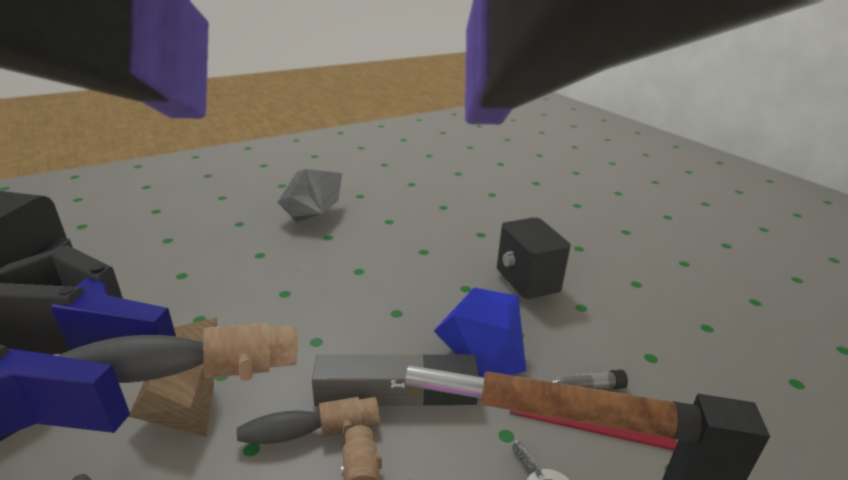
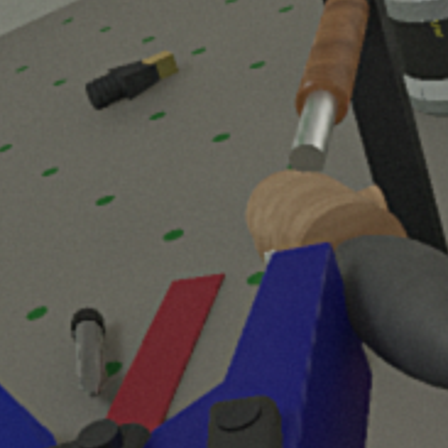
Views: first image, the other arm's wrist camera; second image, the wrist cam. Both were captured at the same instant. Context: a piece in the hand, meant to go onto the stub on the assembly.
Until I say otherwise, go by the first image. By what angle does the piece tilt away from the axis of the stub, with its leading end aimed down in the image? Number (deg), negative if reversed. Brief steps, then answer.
Leading end at (295, 345)
50 mm back along its center line: (139, 358)
If it were straight, that would be at (168, 324)
The difference has a component of 36.9 px down in the image
At about 2.98 px/mm, that's 36.9 / 2.98 = 12.4 mm
Its back end leans asin(12.4 / 50) = 14° that way, so its leading end points up in the image
So: -14

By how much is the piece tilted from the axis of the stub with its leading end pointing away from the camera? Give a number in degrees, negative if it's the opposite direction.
25

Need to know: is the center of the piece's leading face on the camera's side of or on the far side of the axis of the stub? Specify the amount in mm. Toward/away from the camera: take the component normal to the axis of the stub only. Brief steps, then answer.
The first image: leading end at (295, 345), stub at (407, 375)
The second image: leading end at (286, 212), stub at (307, 160)
Let g be the gap along the axis, d the offset away from the first image's camera, and s the offset downward in the first image
s ≈ -4.0 mm
In the first image it looks 41.2 mm out along the axis: 0.99 g - 0.14 d = 41.2
In the second image it looks 8.8 mm out along the axis: 0.45 g + 0.86 d + 0.25 s = 8.8
Solving: g = 40.2 mm, d = -9.7 mm
So: 9.7 mm to the camera's side
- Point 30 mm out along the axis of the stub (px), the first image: (328, 362)
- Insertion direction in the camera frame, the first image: [0.98, 0.12, -0.15]
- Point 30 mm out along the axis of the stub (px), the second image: (287, 236)
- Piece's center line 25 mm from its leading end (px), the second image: (340, 252)
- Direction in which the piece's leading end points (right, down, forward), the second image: [-0.42, -0.20, 0.88]
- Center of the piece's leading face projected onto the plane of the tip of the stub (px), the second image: (314, 111)
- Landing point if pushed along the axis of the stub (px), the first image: (405, 363)
